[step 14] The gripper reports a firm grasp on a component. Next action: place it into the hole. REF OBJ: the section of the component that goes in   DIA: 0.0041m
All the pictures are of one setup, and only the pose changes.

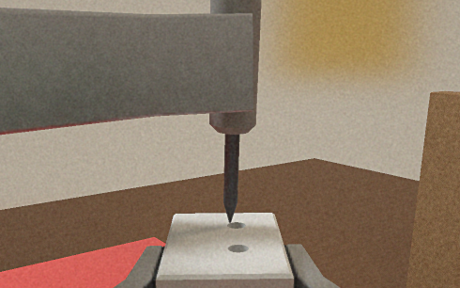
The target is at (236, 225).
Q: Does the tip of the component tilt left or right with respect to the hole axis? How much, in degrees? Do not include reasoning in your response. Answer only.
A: left, 2 degrees
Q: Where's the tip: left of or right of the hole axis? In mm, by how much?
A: left, 2 mm
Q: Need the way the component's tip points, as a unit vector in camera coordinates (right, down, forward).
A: [-0.03, 0.92, 0.39]

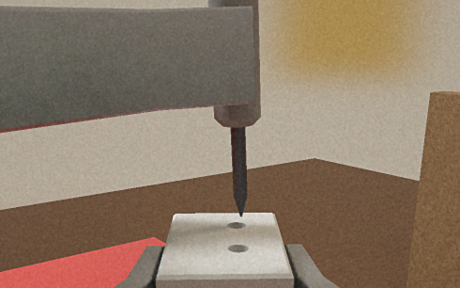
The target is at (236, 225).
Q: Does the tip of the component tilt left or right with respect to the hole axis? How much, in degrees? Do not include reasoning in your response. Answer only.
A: right, 2 degrees
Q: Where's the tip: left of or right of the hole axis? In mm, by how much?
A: right, 1 mm
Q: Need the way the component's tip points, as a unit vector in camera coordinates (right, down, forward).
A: [0.04, 0.92, 0.38]

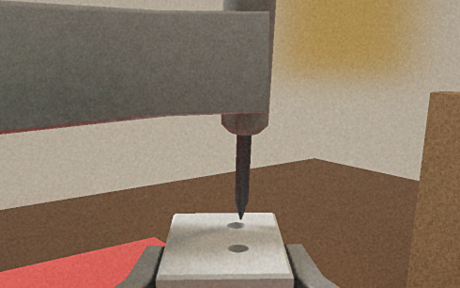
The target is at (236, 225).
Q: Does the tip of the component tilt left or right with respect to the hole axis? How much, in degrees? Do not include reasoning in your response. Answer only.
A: left, 2 degrees
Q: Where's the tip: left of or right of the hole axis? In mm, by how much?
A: right, 1 mm
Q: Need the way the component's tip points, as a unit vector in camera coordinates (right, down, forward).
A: [-0.03, 0.88, 0.48]

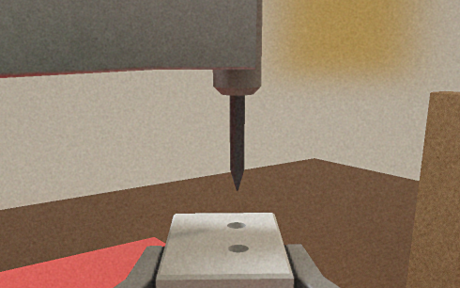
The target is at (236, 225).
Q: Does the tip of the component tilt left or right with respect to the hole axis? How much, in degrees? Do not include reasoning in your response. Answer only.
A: 0 degrees
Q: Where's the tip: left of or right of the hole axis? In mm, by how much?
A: 0 mm
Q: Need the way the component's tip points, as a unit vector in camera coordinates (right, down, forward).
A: [0.00, 0.93, 0.37]

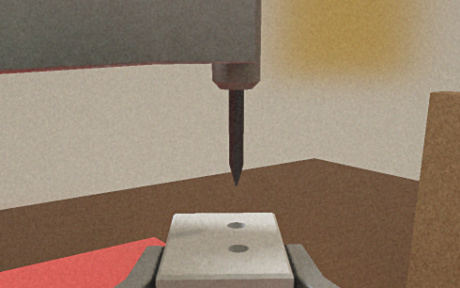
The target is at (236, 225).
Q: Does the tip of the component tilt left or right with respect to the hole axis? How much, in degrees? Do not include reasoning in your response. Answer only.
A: 0 degrees
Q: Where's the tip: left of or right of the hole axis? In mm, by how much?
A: 0 mm
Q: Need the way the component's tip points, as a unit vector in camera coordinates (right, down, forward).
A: [0.00, 0.93, 0.38]

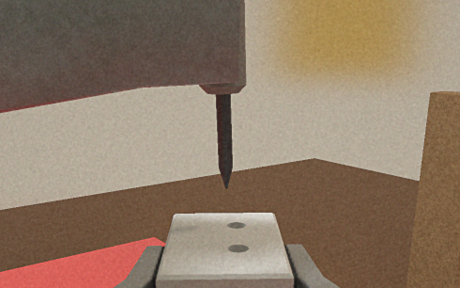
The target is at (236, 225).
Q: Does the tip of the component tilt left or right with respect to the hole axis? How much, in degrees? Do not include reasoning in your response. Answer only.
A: right, 2 degrees
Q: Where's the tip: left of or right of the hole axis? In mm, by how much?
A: left, 3 mm
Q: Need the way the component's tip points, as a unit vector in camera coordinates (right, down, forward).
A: [0.03, 0.93, 0.36]

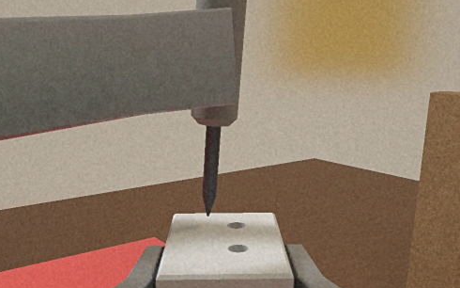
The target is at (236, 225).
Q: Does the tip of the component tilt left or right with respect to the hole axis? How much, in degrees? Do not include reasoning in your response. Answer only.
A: left, 5 degrees
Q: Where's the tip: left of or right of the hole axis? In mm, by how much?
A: left, 8 mm
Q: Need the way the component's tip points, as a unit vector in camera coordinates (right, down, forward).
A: [-0.08, 0.93, 0.36]
